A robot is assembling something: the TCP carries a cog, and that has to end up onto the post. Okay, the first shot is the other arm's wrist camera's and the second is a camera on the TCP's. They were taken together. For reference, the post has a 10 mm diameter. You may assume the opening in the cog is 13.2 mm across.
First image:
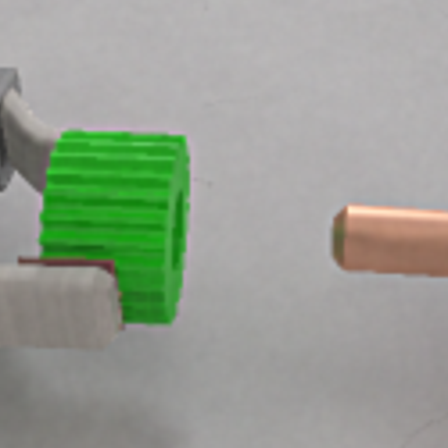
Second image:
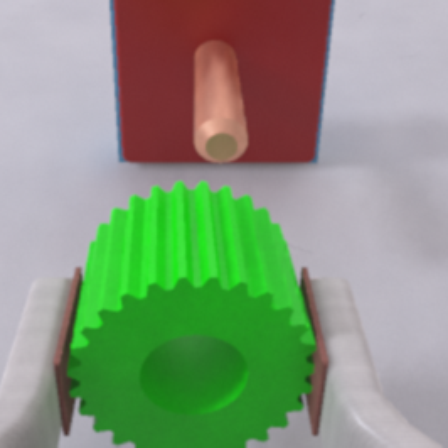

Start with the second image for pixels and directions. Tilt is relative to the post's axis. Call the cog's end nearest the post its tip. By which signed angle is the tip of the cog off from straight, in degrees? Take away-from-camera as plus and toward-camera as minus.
+3°

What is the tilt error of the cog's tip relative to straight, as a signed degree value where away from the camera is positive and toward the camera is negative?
+3°
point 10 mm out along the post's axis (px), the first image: [265, 233]
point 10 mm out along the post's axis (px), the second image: [224, 180]
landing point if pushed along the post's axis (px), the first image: [334, 238]
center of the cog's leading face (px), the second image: [188, 266]
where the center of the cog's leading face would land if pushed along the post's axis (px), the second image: [189, 167]

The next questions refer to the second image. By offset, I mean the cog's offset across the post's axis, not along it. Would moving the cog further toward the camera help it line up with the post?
Yes

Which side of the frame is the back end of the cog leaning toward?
Right

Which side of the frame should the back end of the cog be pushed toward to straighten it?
Left
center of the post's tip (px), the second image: [221, 146]
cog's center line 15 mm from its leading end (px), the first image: [84, 225]
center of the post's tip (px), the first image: [332, 236]
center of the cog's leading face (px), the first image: [177, 230]

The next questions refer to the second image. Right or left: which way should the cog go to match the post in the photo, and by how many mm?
Right, 6.1 mm
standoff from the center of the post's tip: 24.6 mm
